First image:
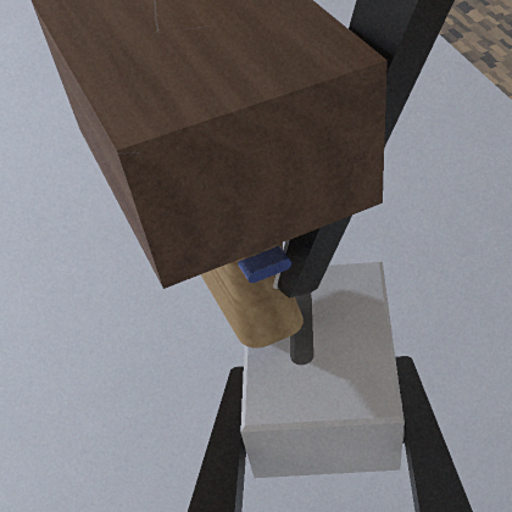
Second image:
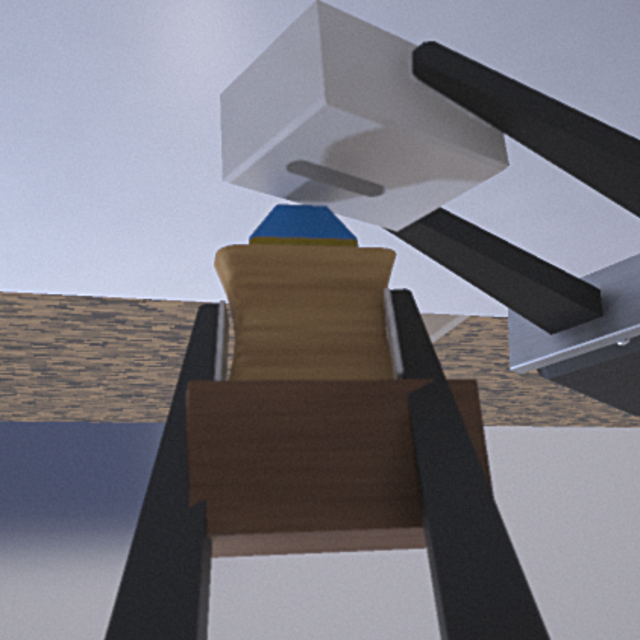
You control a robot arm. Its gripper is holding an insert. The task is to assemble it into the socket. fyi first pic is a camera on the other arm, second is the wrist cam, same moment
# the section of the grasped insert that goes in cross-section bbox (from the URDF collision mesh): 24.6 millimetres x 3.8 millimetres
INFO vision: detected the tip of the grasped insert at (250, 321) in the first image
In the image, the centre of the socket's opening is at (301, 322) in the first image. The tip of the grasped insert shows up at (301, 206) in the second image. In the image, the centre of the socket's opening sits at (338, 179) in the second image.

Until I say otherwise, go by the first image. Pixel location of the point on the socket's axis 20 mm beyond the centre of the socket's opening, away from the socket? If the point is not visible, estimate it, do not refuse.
(294, 265)
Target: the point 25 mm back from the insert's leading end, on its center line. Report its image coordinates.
(235, 246)
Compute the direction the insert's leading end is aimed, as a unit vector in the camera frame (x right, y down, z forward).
[0.06, 0.62, 0.78]
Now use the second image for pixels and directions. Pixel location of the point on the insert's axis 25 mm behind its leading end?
(308, 309)
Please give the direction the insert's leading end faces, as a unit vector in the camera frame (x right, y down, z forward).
[-0.06, -0.92, 0.39]
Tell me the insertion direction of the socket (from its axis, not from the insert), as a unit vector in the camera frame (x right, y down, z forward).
[-0.06, -0.92, 0.38]
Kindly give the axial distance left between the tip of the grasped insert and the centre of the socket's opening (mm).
1
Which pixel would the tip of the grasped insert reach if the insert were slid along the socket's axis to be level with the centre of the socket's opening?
(301, 202)
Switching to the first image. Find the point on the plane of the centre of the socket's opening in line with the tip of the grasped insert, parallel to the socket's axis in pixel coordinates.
(251, 324)
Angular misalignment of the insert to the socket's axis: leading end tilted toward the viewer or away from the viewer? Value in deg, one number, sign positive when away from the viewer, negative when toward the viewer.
0
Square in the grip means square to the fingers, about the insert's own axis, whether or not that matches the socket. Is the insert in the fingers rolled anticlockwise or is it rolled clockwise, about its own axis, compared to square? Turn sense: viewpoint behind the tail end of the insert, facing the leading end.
clockwise
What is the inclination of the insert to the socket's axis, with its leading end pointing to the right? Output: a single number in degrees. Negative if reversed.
-1
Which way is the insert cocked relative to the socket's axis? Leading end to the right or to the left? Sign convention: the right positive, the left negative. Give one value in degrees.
-1
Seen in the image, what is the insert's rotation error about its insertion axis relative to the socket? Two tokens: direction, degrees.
anticlockwise 26
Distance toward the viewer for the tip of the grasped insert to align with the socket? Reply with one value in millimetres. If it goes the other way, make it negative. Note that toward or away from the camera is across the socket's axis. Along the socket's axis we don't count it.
2
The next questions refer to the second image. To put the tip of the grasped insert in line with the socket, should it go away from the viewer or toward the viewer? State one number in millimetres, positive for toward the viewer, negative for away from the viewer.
9
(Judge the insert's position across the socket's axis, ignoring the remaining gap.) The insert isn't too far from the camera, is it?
Yes, it is.
